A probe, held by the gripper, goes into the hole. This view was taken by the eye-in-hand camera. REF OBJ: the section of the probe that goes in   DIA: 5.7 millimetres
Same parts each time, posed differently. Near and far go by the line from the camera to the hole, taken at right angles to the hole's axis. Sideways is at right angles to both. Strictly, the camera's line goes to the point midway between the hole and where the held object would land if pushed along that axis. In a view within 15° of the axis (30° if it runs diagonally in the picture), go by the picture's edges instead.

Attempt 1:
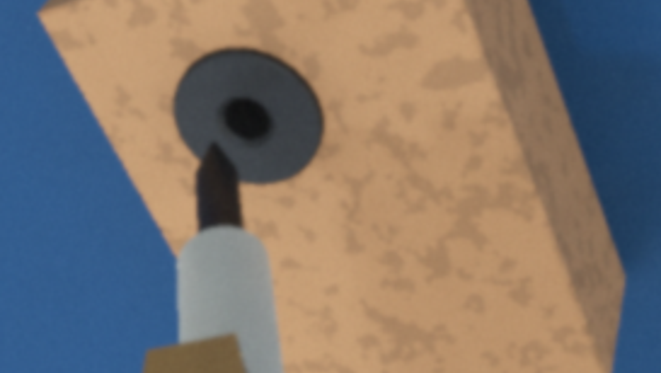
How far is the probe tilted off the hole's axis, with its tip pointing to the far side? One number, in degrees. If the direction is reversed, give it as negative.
13.2
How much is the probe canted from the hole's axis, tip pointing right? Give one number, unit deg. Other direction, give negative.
-16.1
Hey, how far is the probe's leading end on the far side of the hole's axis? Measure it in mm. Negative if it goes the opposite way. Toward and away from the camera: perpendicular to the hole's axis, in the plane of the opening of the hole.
2.4

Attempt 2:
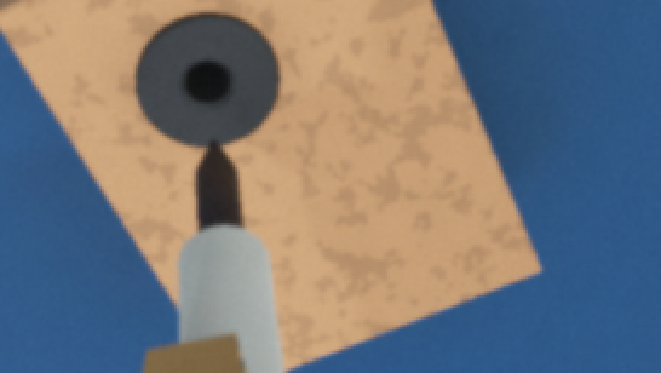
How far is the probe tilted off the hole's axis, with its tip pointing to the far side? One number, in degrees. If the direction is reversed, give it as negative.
-0.2
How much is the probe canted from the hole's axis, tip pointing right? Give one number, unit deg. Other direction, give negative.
0.0
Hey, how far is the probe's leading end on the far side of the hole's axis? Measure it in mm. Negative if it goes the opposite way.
-0.1

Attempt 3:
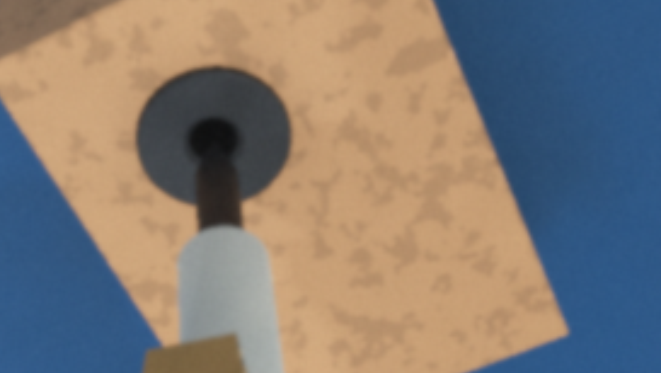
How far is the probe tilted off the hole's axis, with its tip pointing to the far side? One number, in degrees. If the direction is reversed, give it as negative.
0.0
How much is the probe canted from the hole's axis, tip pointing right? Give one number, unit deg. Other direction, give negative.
0.0
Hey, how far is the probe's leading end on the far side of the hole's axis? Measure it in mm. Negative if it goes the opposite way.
0.0

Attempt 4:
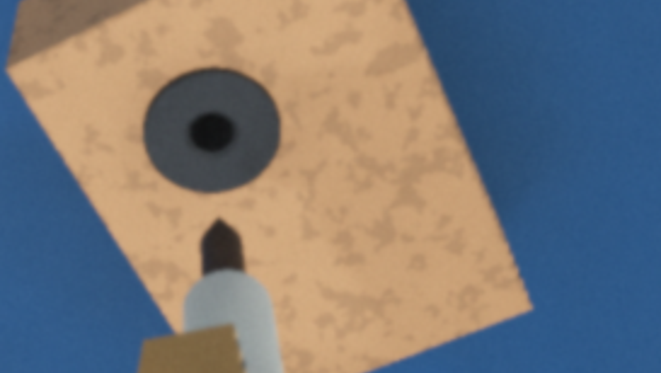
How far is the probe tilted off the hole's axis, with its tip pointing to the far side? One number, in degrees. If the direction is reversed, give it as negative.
10.5
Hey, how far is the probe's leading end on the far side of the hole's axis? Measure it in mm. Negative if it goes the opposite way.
1.6

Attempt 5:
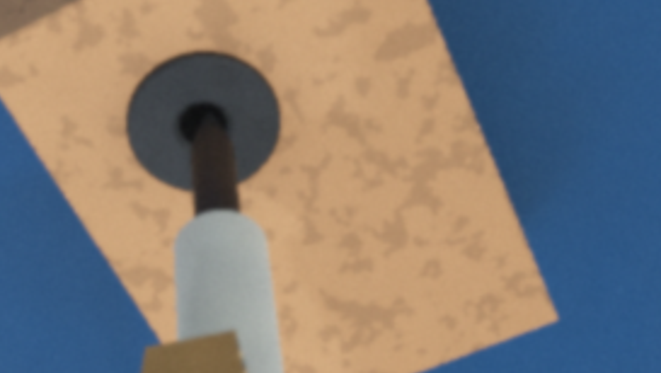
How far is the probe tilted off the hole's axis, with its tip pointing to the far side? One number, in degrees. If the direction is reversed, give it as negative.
-4.0
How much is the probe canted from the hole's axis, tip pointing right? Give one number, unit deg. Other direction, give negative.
-0.3
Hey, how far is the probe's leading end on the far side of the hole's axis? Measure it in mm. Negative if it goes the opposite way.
-3.2

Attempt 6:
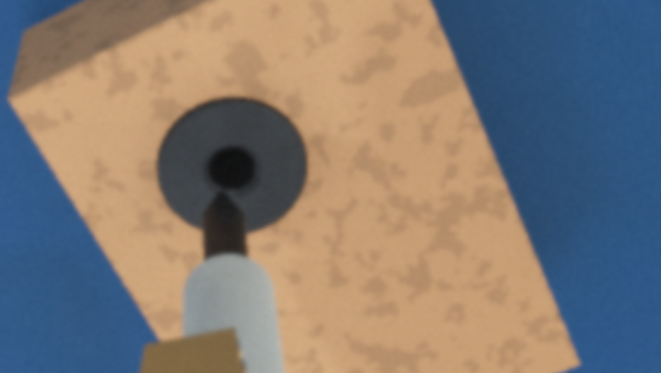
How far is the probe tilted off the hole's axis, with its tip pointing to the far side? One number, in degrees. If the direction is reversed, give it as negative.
3.4
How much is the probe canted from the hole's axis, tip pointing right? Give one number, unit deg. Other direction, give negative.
0.1
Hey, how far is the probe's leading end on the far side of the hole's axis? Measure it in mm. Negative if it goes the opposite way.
1.6

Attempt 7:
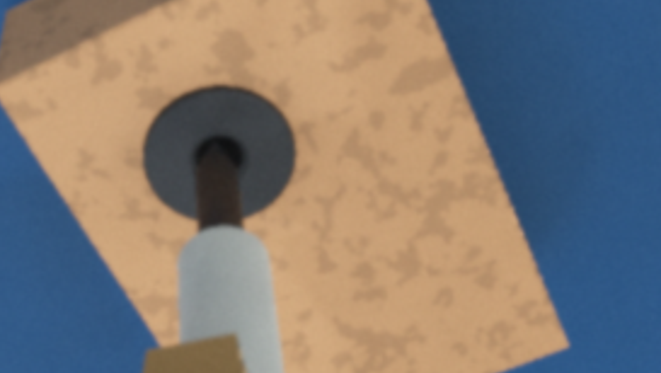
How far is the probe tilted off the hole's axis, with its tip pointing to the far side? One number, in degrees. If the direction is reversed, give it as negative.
0.0
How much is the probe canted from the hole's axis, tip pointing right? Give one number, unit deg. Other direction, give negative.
0.0
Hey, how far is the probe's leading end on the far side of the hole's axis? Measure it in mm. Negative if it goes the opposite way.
-3.4

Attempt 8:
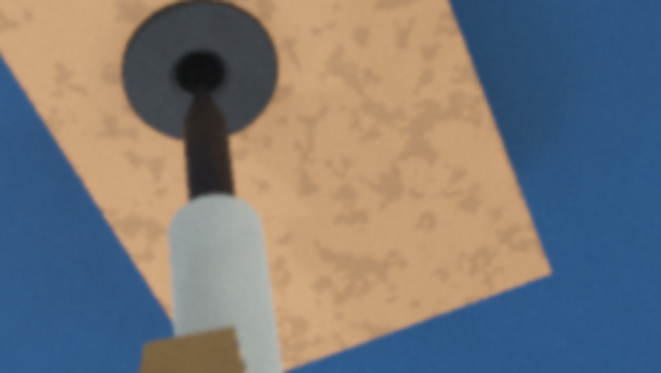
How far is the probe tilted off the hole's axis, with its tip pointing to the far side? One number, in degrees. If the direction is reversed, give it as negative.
-5.6
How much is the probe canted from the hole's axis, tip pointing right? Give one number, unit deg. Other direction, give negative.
-0.7
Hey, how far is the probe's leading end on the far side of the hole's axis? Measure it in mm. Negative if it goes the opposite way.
-1.3
